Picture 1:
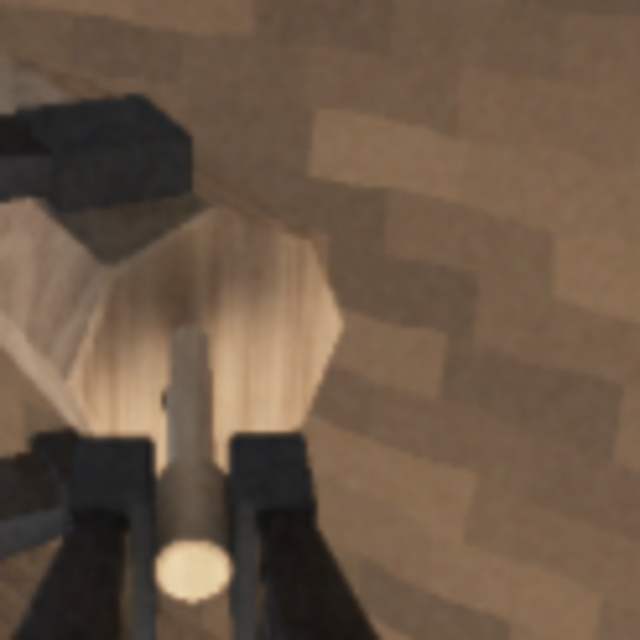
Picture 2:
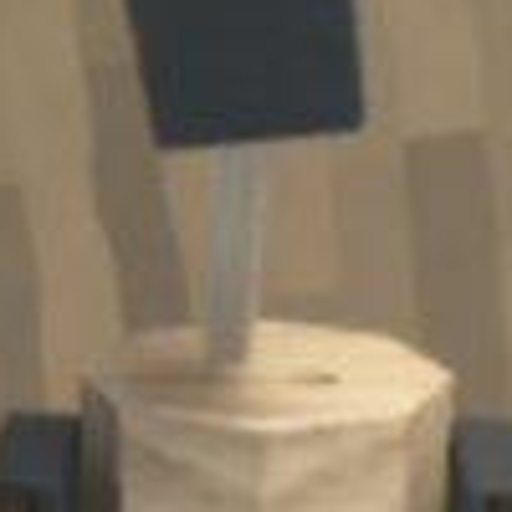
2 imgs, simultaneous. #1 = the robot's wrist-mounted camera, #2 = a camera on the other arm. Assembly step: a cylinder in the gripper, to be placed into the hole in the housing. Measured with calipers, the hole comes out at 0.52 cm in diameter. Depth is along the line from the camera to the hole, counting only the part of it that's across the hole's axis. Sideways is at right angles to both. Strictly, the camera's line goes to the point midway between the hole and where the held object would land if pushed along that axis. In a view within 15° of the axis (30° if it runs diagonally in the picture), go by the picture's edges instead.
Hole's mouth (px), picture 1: (180, 396)
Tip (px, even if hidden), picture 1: (189, 340)
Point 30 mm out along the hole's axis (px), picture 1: (305, 517)
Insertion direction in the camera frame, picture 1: [-0.47, -0.43, 0.77]
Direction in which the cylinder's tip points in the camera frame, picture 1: [-0.03, -0.53, 0.85]
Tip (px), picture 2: (226, 354)
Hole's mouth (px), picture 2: (313, 379)
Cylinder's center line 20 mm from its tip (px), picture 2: (238, 185)
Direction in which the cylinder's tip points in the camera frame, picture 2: [-0.08, 0.73, 0.68]
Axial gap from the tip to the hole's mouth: 2.3 mm
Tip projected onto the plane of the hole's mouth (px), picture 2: (226, 377)
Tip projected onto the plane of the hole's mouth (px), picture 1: (180, 333)
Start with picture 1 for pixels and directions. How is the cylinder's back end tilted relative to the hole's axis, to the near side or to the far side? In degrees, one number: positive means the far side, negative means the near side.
-15.2
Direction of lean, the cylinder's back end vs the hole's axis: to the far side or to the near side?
Near side
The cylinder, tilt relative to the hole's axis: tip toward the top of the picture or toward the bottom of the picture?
Up
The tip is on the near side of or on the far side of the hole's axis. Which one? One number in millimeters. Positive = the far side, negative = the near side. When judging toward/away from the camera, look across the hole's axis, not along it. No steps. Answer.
-6.3
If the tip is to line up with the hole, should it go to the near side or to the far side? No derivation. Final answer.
Far side
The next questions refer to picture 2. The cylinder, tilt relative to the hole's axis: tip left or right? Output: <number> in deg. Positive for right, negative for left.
-3.2
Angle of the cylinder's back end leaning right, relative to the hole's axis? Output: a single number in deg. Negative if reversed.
3.2
